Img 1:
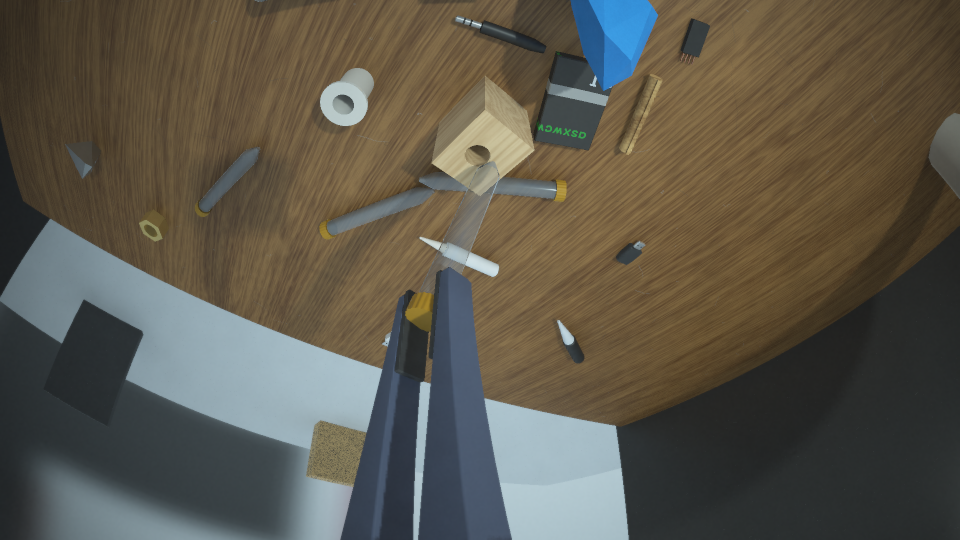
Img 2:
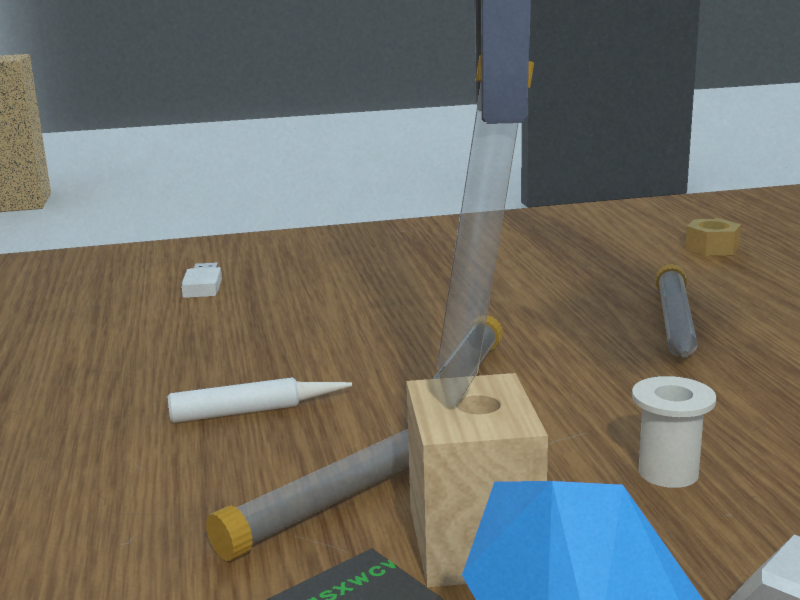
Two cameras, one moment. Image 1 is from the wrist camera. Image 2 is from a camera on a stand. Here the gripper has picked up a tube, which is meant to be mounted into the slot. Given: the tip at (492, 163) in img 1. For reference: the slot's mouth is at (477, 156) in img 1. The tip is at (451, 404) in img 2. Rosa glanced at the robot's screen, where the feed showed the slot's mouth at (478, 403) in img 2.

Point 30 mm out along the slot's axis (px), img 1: (476, 194)
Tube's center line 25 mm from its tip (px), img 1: (479, 193)
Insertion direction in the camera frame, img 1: [0.00, -0.76, 0.65]
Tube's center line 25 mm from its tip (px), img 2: (465, 316)
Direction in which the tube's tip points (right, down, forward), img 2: [-0.14, 0.98, 0.16]
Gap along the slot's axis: 1.6 mm
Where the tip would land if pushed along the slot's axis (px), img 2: (451, 410)
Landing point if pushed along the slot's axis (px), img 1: (492, 161)
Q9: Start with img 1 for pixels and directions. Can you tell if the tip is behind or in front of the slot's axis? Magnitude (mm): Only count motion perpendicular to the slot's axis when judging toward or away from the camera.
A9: Behind, 3.4 mm
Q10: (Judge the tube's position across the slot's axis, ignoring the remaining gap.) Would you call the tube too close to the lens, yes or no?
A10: No
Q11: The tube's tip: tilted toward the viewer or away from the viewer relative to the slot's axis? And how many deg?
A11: Away, 0.5°
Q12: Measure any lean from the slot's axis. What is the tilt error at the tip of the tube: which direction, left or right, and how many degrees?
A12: Right, 14.7°
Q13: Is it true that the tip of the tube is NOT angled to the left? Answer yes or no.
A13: yes
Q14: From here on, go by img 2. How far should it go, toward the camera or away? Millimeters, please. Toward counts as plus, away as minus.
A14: -3.9 mm
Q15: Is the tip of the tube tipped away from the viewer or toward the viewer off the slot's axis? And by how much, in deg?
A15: Toward, 11.3°
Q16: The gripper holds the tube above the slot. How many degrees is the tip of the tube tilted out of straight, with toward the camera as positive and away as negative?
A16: +11.3°
